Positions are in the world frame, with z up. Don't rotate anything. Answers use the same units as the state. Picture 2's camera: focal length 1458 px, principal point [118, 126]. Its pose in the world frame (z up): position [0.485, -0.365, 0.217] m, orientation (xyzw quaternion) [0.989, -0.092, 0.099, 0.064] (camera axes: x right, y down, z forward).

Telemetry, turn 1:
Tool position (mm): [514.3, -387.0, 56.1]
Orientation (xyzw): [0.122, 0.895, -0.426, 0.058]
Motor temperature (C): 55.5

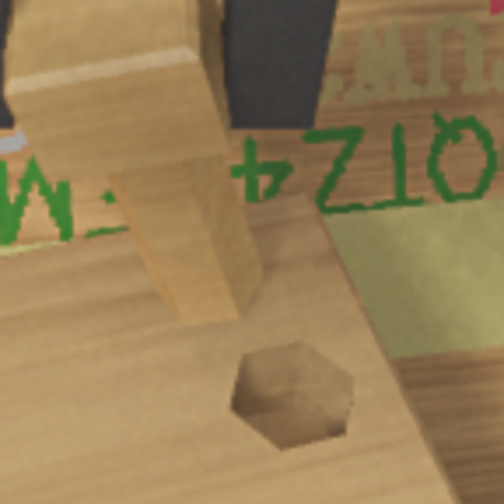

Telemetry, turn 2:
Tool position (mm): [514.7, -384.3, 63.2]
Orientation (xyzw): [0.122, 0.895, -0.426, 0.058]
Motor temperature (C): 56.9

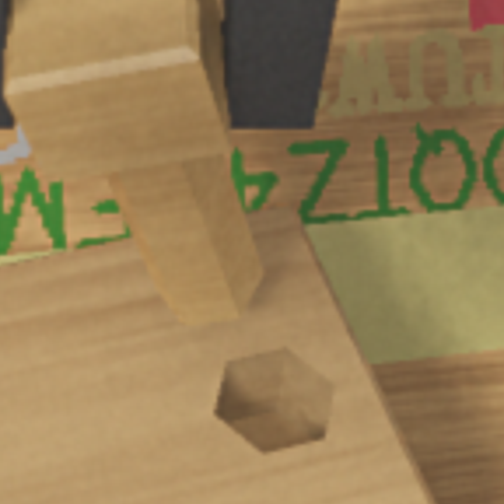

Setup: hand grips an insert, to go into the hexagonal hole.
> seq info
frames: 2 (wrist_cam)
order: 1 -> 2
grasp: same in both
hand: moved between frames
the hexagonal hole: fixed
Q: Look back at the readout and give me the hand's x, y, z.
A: [514.7, -384.3, 63.2]
